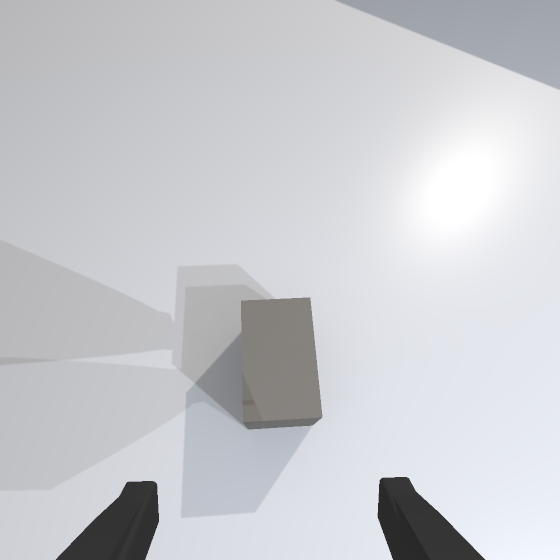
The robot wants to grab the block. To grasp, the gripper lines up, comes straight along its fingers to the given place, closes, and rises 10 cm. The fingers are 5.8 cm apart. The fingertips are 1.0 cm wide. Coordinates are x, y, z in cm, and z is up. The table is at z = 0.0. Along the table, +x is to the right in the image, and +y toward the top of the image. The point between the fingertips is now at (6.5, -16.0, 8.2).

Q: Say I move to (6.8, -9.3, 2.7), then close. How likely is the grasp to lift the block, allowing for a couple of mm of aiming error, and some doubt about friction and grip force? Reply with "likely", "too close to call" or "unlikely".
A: likely

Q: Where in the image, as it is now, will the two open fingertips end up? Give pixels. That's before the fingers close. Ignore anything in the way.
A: (213, 326) and (337, 325)

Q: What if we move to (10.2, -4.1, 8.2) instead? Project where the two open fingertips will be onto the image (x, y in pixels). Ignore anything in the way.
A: (292, 158) and (437, 159)

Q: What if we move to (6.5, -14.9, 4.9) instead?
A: (186, 458) and (351, 455)

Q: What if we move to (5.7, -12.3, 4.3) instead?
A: (176, 385) and (322, 383)
